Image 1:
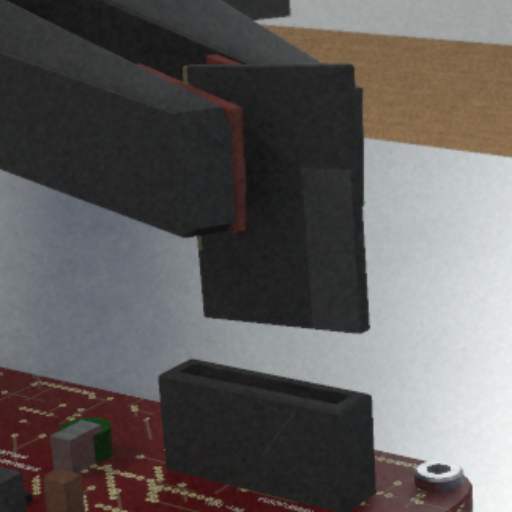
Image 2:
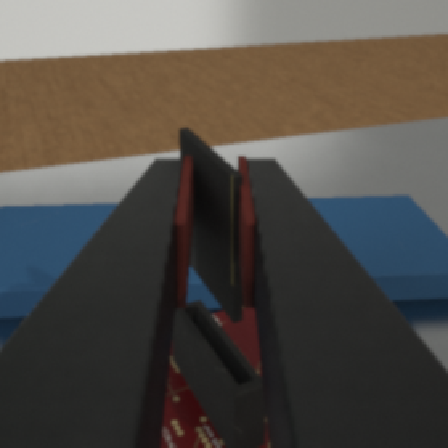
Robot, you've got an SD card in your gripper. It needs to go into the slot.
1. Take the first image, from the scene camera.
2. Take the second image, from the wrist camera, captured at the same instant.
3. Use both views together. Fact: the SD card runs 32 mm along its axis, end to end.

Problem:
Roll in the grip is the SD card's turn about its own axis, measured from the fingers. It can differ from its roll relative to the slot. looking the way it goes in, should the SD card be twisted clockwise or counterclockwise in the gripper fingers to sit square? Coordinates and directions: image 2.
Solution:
clockwise
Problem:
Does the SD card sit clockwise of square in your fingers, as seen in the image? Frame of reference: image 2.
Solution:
No
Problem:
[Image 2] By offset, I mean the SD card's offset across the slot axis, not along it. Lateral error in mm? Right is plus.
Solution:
-1.2 mm
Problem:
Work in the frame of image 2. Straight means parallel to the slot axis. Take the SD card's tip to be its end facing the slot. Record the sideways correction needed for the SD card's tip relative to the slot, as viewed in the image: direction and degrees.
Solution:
Left, 1.6°
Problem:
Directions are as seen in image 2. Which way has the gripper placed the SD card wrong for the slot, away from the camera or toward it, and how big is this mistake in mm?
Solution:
Away from the camera, 5.2 mm.
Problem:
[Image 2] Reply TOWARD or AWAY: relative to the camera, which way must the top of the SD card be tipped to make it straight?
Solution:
AWAY
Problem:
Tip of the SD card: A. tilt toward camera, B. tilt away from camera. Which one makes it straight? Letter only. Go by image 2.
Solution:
A
